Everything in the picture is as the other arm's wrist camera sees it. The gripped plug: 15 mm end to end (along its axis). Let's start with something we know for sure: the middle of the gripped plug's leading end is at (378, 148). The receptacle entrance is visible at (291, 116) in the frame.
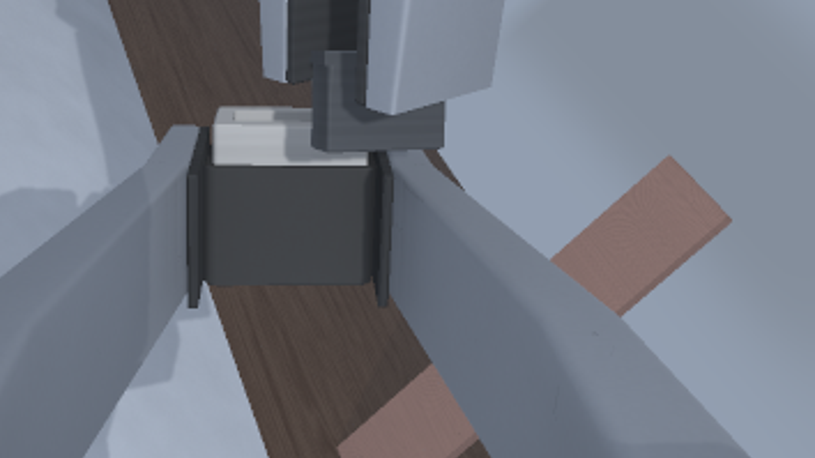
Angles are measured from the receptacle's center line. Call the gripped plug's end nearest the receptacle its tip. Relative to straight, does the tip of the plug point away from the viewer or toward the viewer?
toward

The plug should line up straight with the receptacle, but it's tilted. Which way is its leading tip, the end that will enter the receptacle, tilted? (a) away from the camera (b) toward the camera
b

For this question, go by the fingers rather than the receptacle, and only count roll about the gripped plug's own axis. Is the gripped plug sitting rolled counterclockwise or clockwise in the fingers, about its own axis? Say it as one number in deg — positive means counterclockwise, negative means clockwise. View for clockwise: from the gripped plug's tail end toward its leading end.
-23

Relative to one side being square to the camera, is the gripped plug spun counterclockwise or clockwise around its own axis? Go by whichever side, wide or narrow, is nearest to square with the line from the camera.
counterclockwise

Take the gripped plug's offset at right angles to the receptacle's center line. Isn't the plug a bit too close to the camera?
Yes

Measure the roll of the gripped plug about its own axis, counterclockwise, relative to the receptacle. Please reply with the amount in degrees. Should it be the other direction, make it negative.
20

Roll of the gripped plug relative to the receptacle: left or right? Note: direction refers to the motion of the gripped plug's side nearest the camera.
right
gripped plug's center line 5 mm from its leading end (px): (379, 115)
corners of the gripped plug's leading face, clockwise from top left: (309, 147), (424, 144), (445, 149), (326, 153)
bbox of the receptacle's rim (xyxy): [232, 110, 350, 121]
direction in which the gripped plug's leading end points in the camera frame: [-0.02, 1.00, 0.03]
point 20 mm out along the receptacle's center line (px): (293, 2)
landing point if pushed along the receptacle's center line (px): (378, 155)
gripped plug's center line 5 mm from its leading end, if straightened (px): (379, 116)
